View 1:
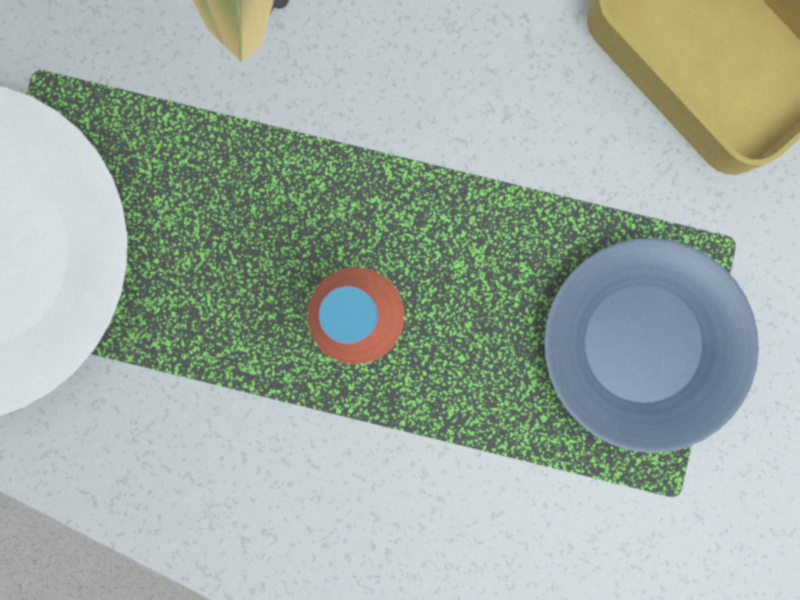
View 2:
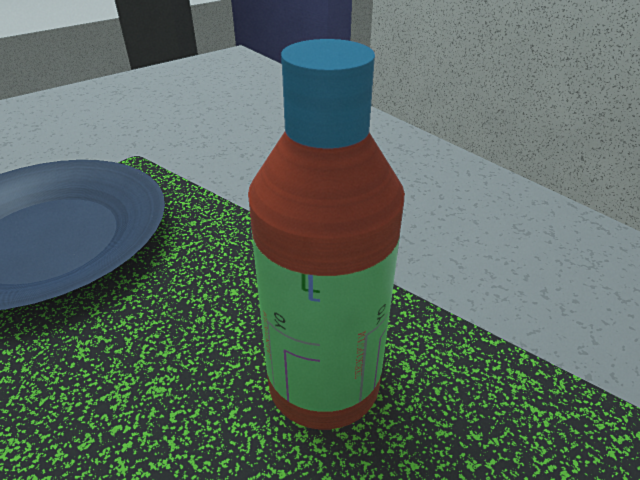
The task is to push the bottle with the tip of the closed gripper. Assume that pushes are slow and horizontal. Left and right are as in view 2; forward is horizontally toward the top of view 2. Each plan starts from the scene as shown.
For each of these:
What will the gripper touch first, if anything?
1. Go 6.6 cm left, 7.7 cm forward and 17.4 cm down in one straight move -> Nothing
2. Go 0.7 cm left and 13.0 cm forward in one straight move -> Nothing
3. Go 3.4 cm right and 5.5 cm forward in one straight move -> Nothing
